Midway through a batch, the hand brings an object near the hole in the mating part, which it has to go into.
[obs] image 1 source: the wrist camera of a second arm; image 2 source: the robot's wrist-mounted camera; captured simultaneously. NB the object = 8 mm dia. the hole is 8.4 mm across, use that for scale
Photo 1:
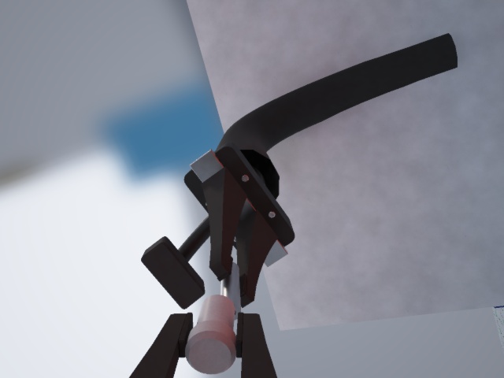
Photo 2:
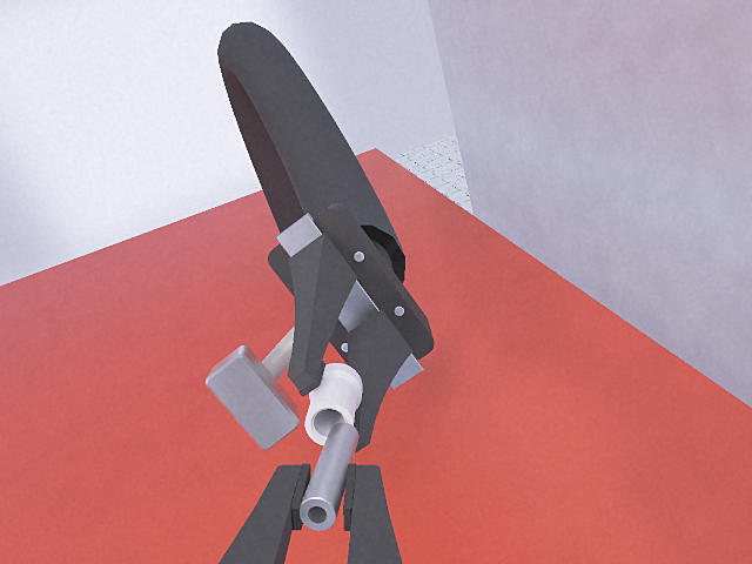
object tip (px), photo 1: (230, 312)
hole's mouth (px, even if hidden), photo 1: (217, 309)
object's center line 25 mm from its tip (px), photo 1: (230, 275)
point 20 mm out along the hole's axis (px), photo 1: (222, 282)
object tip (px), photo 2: (343, 436)
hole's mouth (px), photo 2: (329, 424)
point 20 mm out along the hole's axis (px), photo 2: (319, 471)
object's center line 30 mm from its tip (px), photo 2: (317, 513)
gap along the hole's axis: 1 mm
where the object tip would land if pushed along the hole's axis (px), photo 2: (344, 434)
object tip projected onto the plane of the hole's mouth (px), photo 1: (230, 313)
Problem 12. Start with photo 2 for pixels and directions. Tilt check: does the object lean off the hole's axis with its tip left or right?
right
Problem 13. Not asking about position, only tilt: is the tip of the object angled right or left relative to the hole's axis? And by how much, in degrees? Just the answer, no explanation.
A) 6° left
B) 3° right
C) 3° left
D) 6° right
D
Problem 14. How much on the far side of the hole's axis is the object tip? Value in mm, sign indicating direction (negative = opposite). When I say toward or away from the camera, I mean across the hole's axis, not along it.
2
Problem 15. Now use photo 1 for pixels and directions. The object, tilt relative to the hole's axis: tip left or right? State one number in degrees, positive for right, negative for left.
4
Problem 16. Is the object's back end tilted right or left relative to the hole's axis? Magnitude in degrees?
left, 4°
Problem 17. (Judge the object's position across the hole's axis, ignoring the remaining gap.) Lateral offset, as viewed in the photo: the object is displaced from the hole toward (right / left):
Right
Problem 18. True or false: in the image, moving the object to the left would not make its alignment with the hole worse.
True
